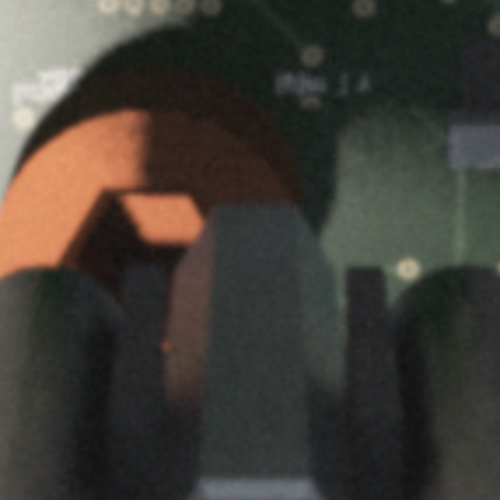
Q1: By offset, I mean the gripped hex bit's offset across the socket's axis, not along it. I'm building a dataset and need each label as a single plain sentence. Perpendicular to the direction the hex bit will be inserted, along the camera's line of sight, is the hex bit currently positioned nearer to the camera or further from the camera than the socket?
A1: It is positioned nearer to the camera.

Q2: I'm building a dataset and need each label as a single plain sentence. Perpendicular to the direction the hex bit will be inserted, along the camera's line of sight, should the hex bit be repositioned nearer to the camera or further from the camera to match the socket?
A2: It should be repositioned further from the camera.

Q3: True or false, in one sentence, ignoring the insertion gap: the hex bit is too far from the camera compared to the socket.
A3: False, it is not too far from the camera.

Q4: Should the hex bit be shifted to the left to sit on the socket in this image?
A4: Yes

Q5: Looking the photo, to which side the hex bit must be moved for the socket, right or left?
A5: Left

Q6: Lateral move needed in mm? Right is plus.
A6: -7 mm
